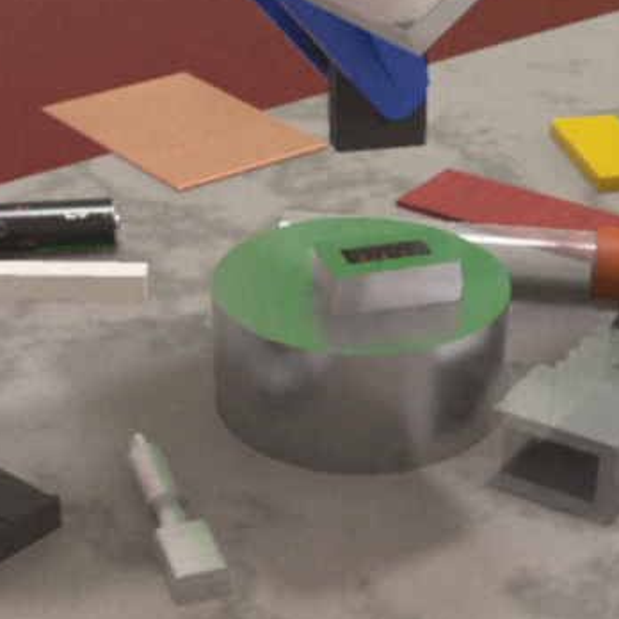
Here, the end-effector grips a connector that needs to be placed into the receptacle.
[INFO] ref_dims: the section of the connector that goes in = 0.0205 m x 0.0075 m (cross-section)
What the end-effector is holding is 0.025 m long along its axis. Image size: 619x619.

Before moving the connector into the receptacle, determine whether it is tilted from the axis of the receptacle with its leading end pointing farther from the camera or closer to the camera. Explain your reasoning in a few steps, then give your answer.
If it were straight, the connector would be seen about 68° from end-on
It's seen about 72° from end-on
Its back end leans 72 - 68 = 4° farther from the camera, so its leading end points closer to the camera
Answer: Closer

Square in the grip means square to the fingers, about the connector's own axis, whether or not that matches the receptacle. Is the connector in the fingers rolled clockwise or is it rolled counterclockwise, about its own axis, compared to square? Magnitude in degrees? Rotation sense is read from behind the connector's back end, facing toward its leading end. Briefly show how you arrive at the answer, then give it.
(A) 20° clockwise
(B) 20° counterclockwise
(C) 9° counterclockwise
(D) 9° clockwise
Across its leading end, its midline runs from (332, 148) to (421, 140)
Square in the fingers, that would run from (339, 153) to (414, 136)
So it's rolled about 20° clockwise
Answer: A

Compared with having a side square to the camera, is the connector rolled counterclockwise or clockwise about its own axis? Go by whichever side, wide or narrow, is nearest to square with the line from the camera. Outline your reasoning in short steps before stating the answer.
Across its leading end, its midline runs from (332, 148) to (421, 140)
Square to the camera, that would run from (331, 144) to (423, 144)
So it's rolled about 15° counterclockwise
Answer: Counterclockwise

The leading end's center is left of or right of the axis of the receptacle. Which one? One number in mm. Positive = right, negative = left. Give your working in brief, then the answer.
Leading end at (377, 144), receptacle at (386, 251)
Gap along the axis ≈ 27.5 mm
Pushed straight in, it lands at (374, 256)
Its miss has a component of 11.8 px left
Scale that way ≈ 4.27 px/mm
Offset = 11.8 / 4.27 = 2.8 mm
Answer: -2.8

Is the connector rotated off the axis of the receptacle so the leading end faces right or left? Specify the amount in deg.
Right, 1°

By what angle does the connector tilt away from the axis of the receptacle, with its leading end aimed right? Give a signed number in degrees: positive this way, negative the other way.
+1

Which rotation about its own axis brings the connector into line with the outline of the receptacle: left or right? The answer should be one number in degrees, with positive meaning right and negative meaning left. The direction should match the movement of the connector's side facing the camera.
+4

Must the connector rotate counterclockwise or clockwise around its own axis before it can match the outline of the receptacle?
Counterclockwise
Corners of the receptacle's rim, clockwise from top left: (338, 249), (422, 239), (433, 253), (348, 264)
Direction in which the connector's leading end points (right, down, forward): [0.01, 0.86, 0.51]
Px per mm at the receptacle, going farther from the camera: 1.9
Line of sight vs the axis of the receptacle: 64°
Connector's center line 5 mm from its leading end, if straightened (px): (377, 123)
